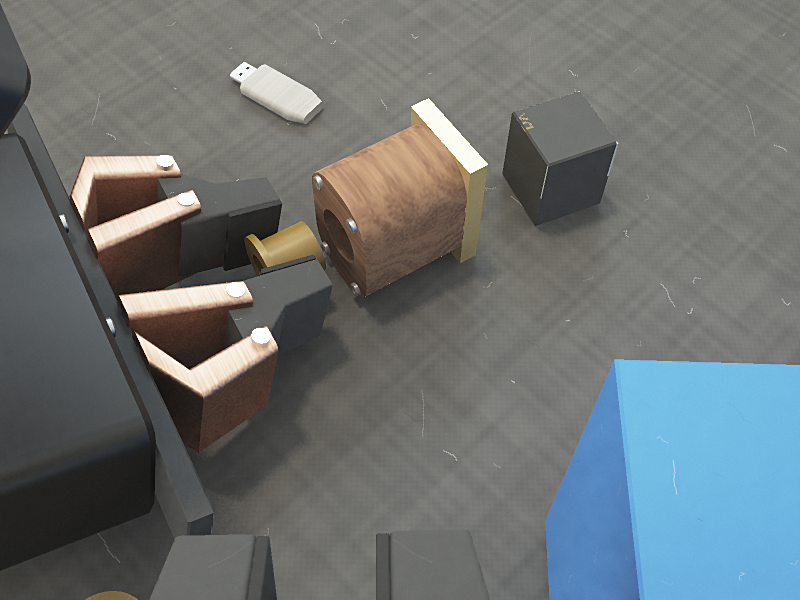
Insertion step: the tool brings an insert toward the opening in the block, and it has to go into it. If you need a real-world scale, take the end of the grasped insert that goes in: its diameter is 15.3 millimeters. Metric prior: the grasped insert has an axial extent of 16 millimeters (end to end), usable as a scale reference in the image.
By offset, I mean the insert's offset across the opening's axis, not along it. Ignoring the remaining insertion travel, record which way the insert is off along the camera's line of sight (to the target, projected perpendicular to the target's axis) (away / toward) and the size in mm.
Away, 3.3 mm
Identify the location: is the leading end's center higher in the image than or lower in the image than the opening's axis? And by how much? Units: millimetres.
Higher, 0.8 mm
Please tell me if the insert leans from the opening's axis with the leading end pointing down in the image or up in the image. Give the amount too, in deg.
Down, 0.6°
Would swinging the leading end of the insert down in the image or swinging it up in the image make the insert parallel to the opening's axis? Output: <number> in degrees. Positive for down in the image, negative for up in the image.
-0.6
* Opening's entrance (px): [338, 236]
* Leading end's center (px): [312, 245]
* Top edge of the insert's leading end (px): [300, 221]
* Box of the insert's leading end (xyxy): [299, 221, 326, 270]
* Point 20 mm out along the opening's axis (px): [276, 267]
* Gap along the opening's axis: 7.2 mm
